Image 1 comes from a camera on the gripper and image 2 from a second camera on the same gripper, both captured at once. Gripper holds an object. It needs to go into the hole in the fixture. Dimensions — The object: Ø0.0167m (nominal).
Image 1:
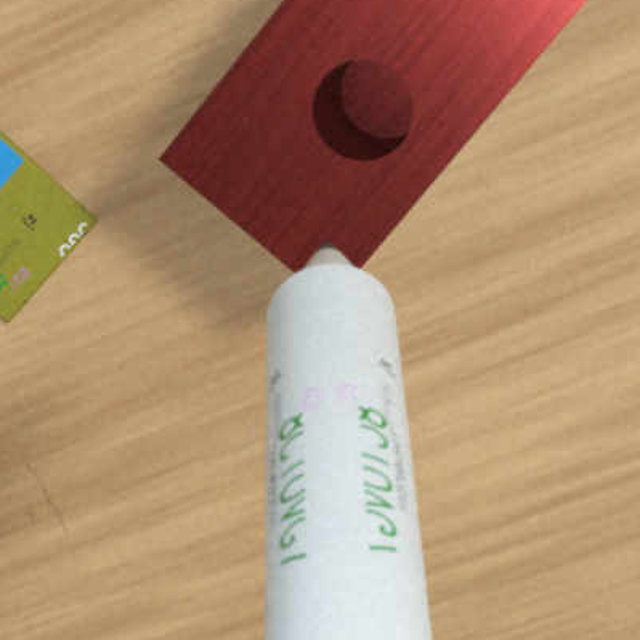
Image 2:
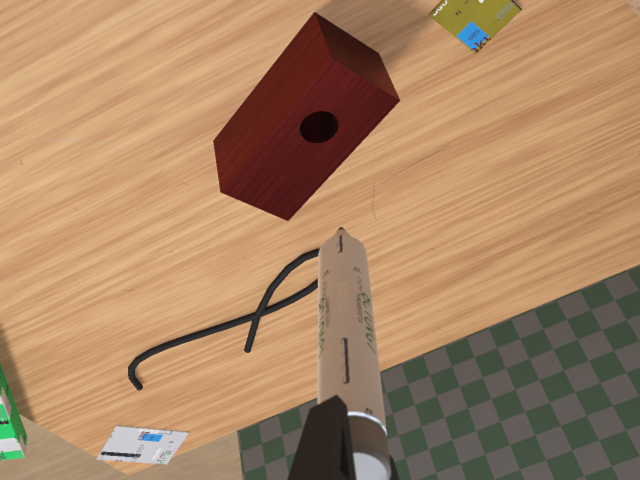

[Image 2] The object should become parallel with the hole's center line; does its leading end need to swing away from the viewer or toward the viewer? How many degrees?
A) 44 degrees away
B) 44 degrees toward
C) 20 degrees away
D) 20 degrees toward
D
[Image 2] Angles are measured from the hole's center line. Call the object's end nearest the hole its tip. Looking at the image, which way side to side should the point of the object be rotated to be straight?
Left
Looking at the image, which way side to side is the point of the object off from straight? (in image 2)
Right
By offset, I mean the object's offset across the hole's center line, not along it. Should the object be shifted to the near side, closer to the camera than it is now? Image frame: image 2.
No
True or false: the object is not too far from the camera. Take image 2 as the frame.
True
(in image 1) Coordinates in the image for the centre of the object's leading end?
(327, 247)
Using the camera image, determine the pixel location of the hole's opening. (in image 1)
(362, 110)
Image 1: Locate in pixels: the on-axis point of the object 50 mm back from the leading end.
(338, 452)
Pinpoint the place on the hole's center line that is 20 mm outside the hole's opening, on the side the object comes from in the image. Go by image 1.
(345, 123)
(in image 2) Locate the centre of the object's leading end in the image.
(341, 228)
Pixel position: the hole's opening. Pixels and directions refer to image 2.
(319, 127)
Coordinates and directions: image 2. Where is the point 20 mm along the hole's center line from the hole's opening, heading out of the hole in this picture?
(327, 155)
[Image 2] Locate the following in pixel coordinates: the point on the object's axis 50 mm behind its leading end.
(345, 305)
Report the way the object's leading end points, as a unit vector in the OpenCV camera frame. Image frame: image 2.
[0.00, -0.48, 0.88]
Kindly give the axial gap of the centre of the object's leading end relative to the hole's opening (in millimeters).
74.3 mm
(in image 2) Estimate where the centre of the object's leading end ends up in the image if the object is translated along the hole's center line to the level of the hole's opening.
(306, 109)
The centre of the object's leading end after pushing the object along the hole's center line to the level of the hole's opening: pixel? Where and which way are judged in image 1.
(395, 171)
